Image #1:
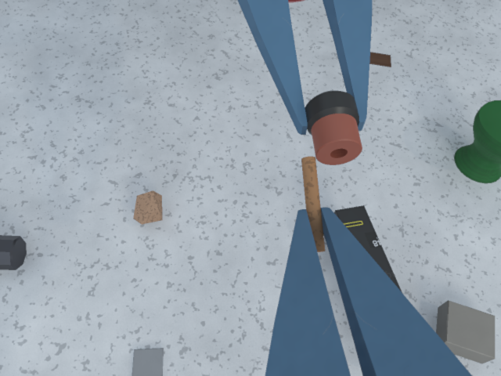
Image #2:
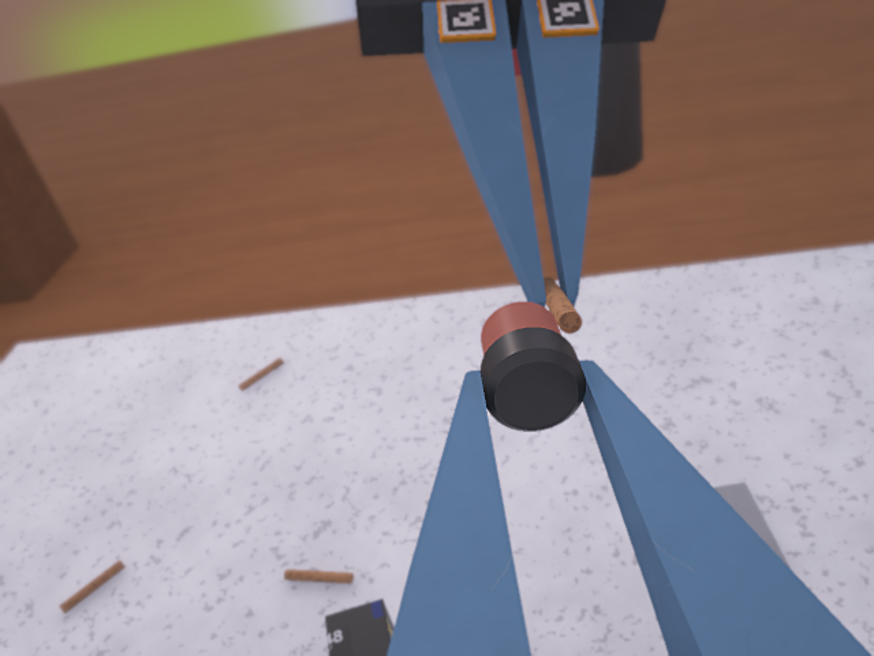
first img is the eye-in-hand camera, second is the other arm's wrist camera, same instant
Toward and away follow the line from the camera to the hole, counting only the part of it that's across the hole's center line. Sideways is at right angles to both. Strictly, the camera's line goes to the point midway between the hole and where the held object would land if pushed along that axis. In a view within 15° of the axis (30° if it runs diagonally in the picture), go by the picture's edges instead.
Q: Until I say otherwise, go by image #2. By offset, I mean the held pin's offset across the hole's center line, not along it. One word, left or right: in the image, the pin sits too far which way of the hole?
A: right
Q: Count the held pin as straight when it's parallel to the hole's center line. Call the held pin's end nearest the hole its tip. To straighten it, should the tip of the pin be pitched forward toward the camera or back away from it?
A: The tip should be pitched back away from the camera.
